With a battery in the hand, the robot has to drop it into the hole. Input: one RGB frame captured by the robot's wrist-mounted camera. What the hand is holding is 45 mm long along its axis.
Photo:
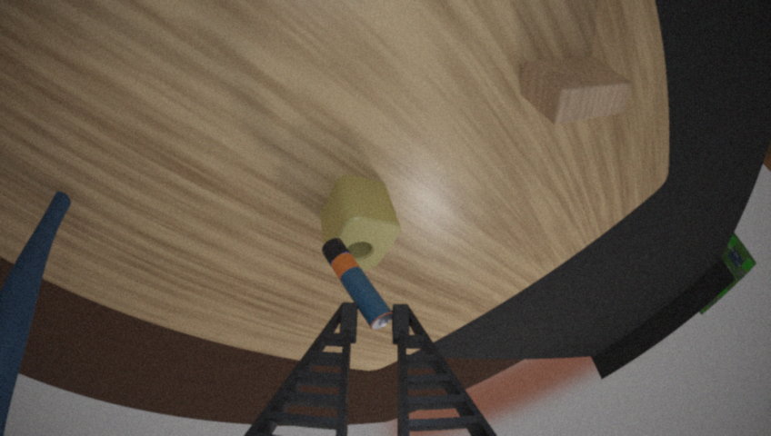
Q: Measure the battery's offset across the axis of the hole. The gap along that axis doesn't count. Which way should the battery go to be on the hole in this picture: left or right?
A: right
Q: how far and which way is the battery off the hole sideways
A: 12.2 mm left
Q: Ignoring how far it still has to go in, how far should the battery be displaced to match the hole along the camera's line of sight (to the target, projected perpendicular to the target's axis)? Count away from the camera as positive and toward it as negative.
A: +10.3 mm
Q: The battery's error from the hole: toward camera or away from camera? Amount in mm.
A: Toward camera, 10.3 mm.
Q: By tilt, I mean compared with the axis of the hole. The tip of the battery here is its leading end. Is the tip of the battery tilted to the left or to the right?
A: The tip is tilted to the left.
